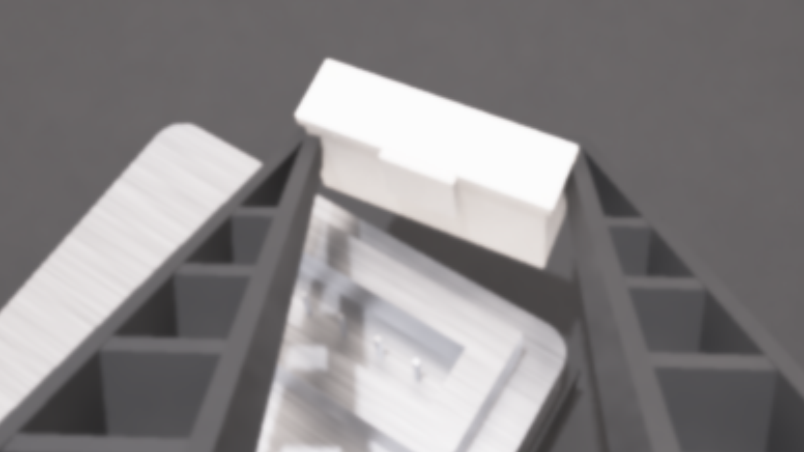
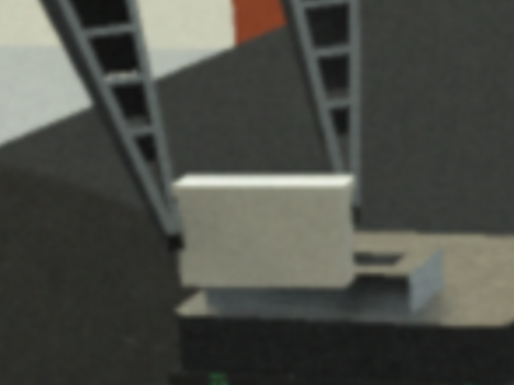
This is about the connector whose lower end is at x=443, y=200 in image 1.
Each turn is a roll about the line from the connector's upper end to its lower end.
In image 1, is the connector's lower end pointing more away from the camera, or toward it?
away
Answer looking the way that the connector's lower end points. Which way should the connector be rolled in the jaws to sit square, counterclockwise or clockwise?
counterclockwise
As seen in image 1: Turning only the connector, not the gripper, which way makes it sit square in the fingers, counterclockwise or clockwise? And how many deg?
22.1 degrees counterclockwise
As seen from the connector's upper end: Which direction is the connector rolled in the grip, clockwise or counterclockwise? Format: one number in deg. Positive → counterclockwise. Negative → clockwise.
-22.1
